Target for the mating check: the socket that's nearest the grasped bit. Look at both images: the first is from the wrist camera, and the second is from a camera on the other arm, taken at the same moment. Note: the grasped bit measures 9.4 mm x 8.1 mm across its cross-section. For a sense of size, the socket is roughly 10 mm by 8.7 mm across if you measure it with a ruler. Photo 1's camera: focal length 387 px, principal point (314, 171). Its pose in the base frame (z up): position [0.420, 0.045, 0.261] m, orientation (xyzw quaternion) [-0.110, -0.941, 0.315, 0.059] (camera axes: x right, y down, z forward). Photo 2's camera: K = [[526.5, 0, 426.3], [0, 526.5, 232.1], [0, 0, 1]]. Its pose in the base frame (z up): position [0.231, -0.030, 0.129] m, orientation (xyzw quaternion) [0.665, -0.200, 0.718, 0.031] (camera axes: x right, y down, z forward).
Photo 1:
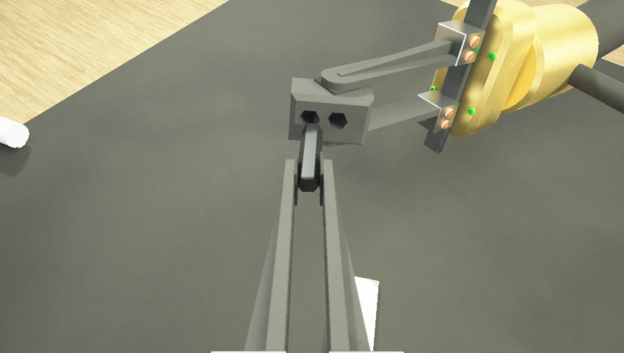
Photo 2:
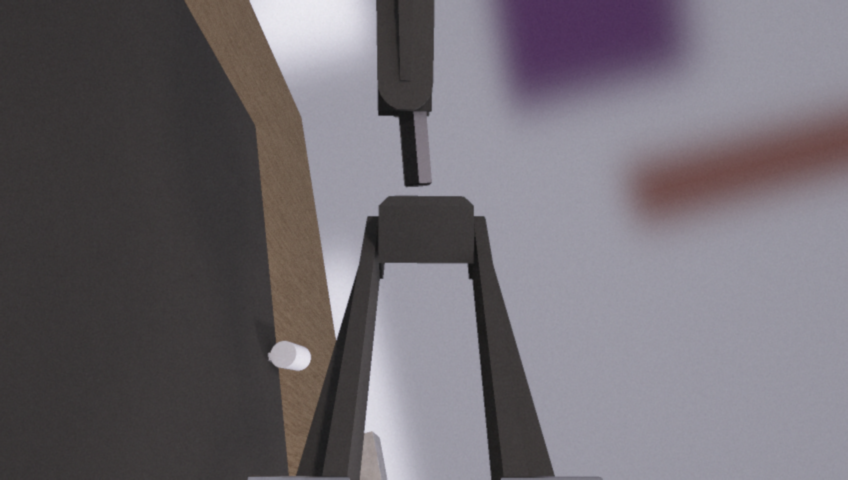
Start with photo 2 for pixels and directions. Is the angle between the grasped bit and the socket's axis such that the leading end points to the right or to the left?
right
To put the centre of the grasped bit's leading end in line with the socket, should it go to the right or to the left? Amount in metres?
right, 0.004 m
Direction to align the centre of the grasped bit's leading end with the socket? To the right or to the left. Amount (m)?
right, 0.004 m
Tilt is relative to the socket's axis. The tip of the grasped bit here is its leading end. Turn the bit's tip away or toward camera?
away
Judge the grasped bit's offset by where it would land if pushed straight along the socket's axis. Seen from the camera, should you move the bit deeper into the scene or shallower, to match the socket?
Deeper
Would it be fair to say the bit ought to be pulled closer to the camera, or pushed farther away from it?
pushed
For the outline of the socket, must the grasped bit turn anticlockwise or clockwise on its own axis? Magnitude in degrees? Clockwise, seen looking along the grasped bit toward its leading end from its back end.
clockwise, 6°
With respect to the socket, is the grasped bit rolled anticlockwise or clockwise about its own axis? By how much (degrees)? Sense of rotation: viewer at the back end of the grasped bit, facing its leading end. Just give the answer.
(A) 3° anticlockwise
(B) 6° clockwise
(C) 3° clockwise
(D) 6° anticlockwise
D
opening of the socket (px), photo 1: (309, 119)
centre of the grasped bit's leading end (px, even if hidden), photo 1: (312, 130)
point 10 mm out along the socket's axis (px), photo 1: (308, 131)
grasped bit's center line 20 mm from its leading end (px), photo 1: (309, 159)
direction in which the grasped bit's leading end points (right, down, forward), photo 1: [0.05, -0.68, 0.73]
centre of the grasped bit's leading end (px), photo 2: (418, 185)
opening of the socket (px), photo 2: (429, 195)
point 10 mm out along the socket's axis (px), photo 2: (429, 163)
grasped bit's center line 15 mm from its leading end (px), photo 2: (414, 136)
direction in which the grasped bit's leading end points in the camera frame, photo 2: [0.08, 1.00, 0.03]
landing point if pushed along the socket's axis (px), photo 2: (418, 195)
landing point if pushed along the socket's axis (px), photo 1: (312, 126)
